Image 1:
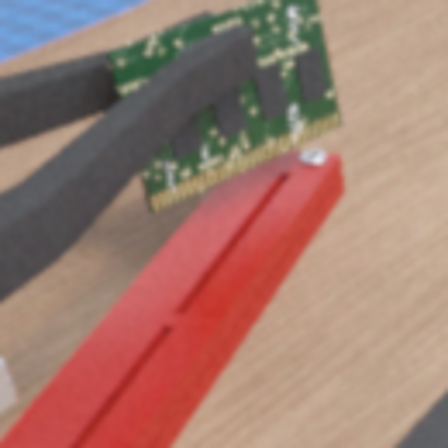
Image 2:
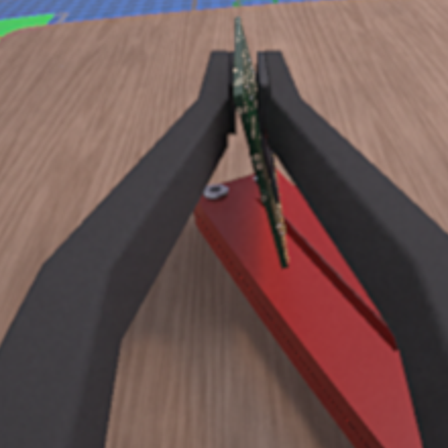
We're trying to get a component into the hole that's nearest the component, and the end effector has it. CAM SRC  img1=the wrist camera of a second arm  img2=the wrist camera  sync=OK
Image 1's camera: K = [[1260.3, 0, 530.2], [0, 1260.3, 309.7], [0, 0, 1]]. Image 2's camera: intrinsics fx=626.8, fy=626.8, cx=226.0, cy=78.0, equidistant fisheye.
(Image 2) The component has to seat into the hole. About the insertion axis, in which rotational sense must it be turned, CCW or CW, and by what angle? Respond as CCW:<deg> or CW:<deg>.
CCW:23
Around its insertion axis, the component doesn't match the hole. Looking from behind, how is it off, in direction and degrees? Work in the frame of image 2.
Clockwise by 23°
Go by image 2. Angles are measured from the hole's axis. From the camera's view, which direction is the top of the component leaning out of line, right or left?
Left
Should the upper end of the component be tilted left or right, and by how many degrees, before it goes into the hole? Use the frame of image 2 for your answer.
Right, 10 degrees
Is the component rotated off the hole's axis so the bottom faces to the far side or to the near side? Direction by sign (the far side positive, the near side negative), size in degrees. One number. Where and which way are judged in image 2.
-4
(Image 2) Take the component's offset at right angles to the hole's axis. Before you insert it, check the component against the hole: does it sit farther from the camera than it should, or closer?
Farther
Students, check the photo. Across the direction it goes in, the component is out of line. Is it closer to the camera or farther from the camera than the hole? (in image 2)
Farther
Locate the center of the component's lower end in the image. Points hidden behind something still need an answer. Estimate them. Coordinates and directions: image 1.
(253, 166)
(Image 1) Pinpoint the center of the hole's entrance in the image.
(236, 237)
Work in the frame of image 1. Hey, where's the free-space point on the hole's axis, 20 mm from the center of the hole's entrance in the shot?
(222, 163)
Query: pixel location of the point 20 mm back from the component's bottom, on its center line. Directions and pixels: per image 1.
(234, 87)
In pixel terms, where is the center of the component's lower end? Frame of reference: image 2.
(276, 194)
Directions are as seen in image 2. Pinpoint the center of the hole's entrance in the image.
(319, 261)
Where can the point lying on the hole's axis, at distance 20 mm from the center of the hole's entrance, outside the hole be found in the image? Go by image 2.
(318, 189)
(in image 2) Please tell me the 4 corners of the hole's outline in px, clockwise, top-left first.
(255, 198), (264, 195), (405, 345), (394, 350)
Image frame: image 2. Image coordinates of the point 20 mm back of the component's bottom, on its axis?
(256, 119)
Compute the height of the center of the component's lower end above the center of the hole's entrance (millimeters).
9.5
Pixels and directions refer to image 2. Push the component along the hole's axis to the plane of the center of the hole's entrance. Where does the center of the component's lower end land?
(278, 225)
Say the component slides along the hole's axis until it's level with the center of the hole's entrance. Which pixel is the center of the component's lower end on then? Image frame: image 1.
(259, 199)
